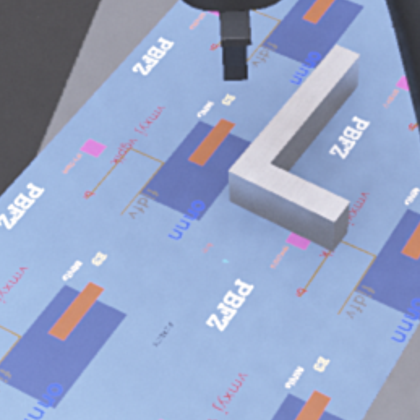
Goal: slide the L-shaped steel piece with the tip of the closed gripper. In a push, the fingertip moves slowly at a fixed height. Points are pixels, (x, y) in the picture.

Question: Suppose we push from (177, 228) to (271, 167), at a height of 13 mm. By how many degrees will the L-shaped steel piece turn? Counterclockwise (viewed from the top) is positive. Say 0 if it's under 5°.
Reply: 0
